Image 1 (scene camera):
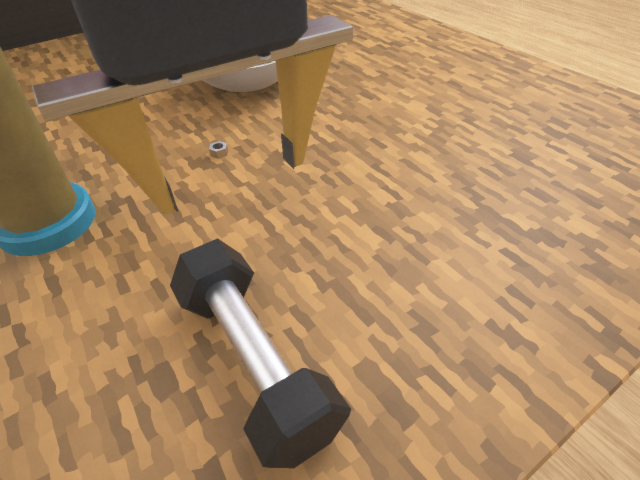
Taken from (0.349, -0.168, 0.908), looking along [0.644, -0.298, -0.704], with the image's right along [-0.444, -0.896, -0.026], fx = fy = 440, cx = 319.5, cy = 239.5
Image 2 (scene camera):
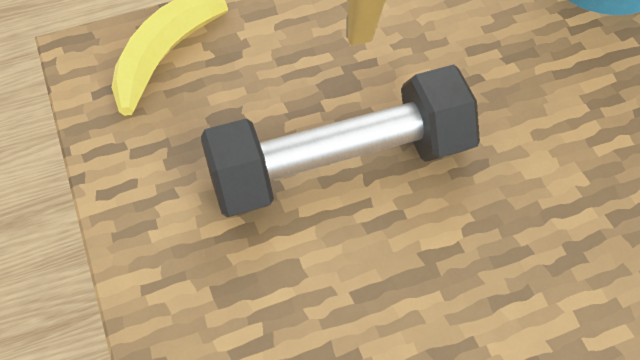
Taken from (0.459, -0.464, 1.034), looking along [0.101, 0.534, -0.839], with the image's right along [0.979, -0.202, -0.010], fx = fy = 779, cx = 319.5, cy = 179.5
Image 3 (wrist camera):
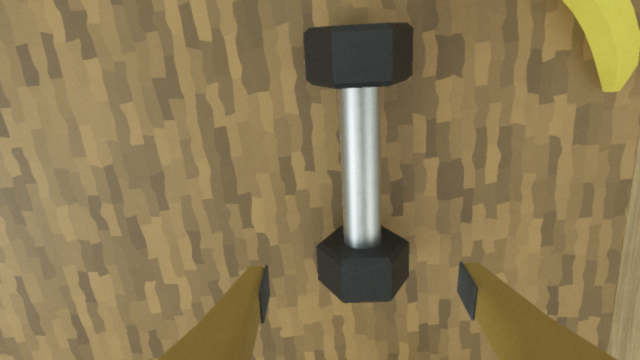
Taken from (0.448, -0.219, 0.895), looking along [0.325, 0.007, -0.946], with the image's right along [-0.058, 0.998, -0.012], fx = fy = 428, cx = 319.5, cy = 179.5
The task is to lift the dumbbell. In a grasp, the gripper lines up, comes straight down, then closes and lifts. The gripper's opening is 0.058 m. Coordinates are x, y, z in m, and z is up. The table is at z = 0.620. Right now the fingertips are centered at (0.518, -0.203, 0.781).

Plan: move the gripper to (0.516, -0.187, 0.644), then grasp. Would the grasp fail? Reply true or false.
false

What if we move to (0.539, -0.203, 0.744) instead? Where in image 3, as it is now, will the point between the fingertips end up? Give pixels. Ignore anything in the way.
(351, 272)

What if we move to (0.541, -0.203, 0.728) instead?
(348, 257)

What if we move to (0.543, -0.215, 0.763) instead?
(318, 308)

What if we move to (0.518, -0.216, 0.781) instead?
(318, 273)

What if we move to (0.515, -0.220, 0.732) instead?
(312, 204)

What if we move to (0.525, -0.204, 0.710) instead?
(346, 208)
